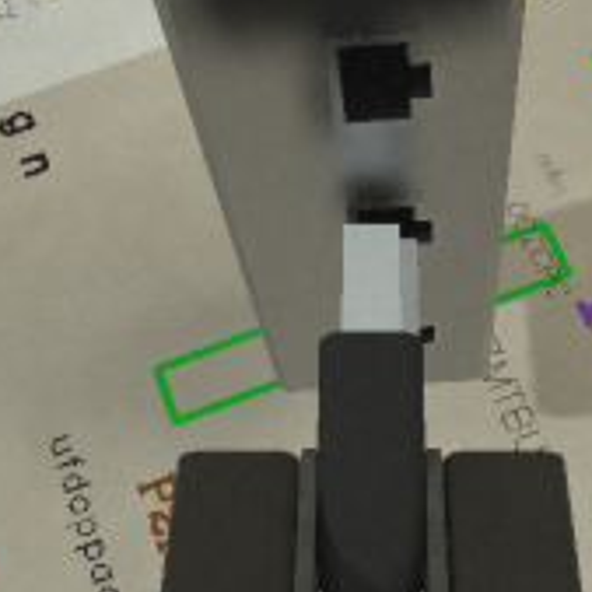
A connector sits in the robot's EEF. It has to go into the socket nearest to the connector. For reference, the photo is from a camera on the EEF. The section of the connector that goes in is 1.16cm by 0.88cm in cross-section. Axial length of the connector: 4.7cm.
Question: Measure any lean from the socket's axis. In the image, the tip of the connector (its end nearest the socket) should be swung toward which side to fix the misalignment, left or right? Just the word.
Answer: left
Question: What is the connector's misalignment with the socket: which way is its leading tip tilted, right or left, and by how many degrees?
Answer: Right, 2.4 degrees
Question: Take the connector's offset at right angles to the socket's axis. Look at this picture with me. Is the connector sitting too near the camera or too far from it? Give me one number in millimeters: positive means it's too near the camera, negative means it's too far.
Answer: +2.3 mm
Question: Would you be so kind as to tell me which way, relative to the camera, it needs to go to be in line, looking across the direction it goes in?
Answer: Away from the camera
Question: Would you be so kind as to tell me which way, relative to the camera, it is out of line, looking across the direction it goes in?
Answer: Toward the camera
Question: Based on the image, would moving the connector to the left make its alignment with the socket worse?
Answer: Yes
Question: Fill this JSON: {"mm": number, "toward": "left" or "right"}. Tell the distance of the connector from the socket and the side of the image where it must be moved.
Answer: {"mm": 2.1, "toward": "right"}
